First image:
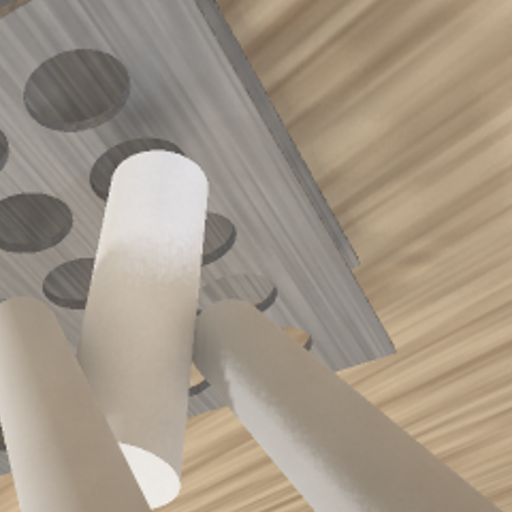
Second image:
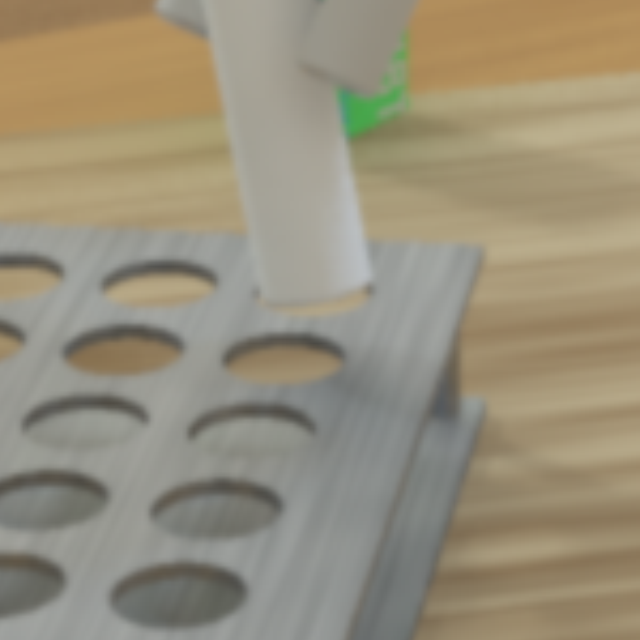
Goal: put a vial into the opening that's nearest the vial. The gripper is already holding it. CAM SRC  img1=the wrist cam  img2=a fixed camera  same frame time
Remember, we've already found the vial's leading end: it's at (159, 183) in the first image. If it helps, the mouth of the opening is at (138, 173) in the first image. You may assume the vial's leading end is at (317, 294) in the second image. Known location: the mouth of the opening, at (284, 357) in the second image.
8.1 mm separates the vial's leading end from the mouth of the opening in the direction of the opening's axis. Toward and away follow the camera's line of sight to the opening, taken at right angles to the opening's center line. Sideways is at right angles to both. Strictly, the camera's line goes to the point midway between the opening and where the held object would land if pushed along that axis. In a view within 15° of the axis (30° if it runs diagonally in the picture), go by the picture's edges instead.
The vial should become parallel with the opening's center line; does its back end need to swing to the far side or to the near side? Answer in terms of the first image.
far side
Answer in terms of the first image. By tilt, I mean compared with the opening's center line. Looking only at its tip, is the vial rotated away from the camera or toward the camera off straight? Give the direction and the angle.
Away from the camera, 8°
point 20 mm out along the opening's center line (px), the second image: (278, 225)
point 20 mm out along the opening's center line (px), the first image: (157, 260)
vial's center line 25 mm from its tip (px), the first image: (143, 293)
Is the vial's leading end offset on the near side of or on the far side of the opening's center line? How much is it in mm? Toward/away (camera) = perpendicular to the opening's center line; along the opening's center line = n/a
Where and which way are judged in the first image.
5.0 mm to the near side
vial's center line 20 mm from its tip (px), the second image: (290, 154)
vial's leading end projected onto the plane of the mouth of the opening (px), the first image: (151, 149)
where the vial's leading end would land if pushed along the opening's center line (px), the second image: (319, 347)
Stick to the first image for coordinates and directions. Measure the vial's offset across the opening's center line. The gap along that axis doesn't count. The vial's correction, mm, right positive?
-3.0 mm
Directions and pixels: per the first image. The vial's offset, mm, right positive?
3.0 mm
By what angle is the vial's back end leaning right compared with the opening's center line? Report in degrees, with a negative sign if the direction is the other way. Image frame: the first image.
-14
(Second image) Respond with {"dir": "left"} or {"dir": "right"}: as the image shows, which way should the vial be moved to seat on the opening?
{"dir": "left"}
